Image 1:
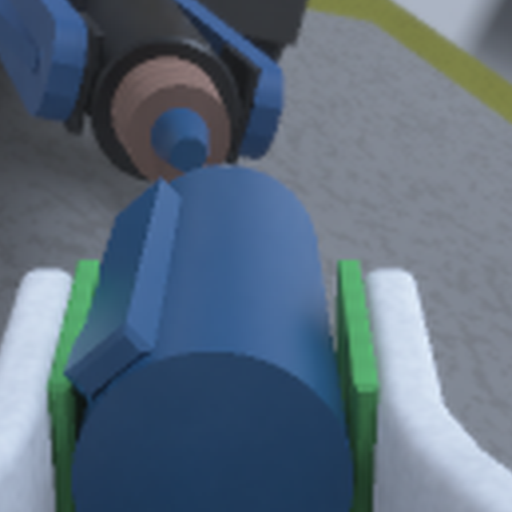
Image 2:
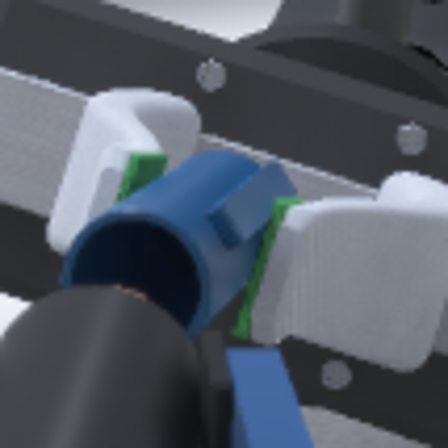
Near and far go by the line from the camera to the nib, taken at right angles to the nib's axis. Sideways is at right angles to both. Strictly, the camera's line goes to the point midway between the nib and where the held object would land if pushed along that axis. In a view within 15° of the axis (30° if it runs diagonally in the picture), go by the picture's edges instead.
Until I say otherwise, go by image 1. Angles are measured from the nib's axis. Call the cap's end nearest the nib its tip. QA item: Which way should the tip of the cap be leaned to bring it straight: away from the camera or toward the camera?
The tip should be leaned 6° toward the camera.

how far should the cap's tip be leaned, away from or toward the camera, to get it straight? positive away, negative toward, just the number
-6°

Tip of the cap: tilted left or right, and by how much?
Right by 9°

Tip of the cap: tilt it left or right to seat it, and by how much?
Left by 9°

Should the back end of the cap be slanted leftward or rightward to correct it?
It should be slanted rightward.

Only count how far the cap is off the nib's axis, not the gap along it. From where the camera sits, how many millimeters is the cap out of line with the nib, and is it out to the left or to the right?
1.3 mm, to the left

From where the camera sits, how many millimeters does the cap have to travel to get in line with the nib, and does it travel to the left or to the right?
1.3 mm, to the right

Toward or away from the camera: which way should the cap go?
Toward the camera
